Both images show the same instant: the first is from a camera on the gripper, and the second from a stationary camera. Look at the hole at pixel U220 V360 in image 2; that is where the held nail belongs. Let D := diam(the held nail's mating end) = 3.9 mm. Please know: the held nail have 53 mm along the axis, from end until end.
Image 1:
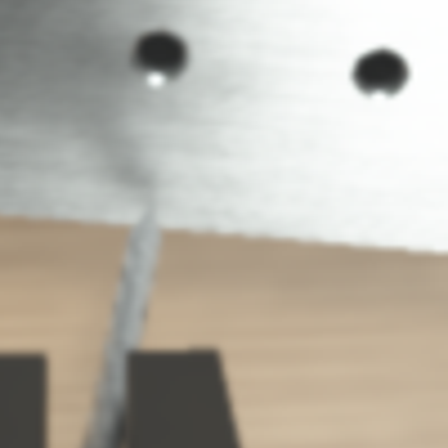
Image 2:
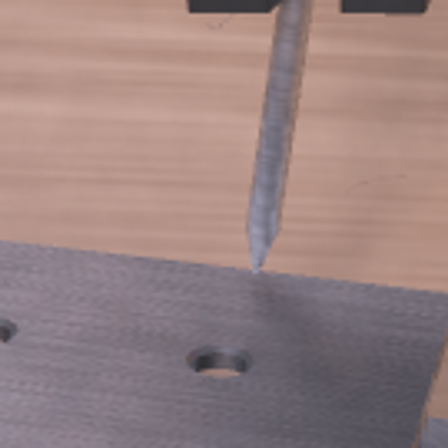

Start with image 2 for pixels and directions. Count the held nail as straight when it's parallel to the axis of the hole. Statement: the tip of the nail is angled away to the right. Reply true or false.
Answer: false
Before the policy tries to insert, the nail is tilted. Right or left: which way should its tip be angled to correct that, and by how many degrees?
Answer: Right, 6 degrees
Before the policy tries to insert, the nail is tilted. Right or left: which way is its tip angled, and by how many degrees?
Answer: Left, 6 degrees
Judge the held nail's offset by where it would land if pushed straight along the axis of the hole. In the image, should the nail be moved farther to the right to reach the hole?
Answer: No
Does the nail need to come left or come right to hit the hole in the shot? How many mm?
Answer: Left, 3.6 mm
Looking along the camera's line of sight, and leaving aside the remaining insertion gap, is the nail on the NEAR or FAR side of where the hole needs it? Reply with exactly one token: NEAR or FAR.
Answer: FAR
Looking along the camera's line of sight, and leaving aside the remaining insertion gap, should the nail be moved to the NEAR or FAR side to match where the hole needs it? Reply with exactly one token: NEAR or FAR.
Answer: NEAR
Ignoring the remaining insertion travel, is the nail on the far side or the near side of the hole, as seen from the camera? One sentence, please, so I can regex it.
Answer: It is on the far side.
